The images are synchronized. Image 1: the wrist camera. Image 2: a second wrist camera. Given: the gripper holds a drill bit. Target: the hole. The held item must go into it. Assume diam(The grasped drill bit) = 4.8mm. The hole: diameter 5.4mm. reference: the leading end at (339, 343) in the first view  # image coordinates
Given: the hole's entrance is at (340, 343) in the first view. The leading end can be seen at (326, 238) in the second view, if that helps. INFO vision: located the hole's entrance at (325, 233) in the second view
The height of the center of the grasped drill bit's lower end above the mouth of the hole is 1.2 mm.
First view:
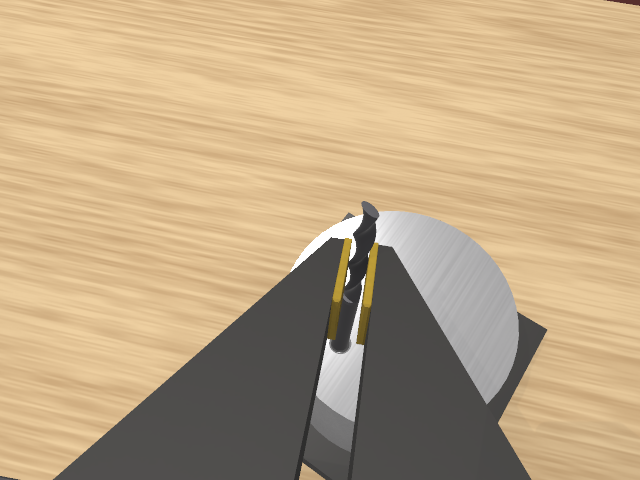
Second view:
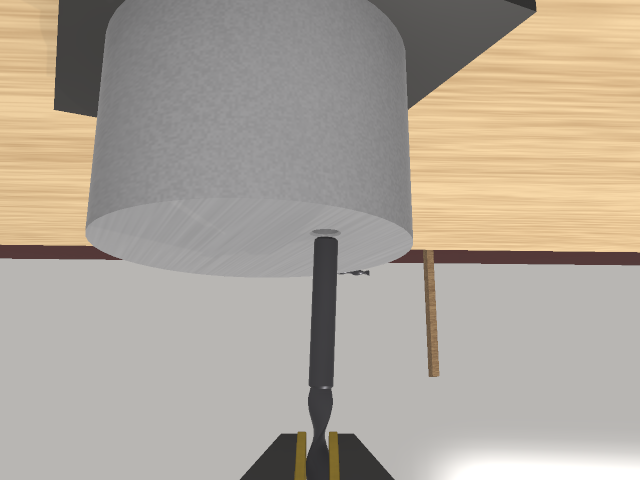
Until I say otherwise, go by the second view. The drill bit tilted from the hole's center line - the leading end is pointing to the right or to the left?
Right

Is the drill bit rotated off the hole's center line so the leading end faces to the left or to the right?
Right

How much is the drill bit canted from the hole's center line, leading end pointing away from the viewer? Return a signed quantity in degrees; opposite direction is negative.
-5

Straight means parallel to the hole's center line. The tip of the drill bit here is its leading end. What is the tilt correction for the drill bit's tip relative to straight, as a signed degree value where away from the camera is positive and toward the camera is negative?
+5°
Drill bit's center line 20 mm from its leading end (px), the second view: (322, 340)
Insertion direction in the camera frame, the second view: [0.00, -0.97, 0.25]
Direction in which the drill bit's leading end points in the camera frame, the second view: [0.04, -0.98, 0.17]
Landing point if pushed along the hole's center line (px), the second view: (326, 232)
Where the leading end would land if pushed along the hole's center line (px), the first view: (339, 344)
